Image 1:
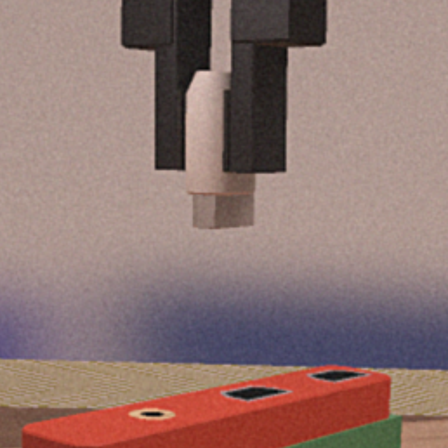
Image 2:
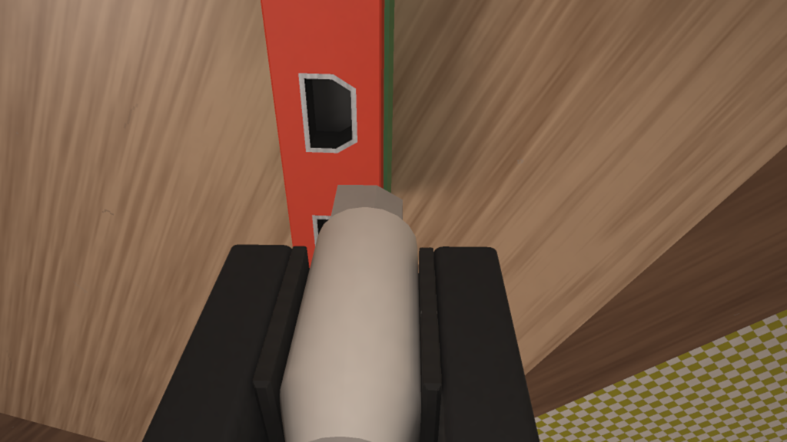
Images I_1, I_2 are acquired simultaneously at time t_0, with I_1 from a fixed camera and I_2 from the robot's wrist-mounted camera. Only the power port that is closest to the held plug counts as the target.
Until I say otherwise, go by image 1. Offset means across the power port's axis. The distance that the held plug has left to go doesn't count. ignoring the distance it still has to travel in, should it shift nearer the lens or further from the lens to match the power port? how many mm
nearer the lens, 7.3 mm
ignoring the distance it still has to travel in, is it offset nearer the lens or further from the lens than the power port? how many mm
further from the lens, 7.3 mm
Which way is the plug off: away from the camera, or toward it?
away
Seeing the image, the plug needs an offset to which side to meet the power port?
The right
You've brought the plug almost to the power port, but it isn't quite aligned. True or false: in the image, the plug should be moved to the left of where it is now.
False
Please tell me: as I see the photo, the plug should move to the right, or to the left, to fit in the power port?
To the right
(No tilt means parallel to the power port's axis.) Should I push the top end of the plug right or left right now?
Right
